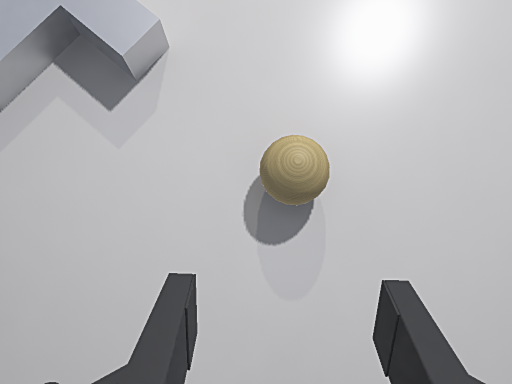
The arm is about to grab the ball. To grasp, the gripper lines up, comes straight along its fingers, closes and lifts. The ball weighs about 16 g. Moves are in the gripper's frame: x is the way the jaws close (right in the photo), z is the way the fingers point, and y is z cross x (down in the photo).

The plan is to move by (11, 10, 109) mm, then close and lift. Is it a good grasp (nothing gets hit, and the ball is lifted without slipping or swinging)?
Yes.
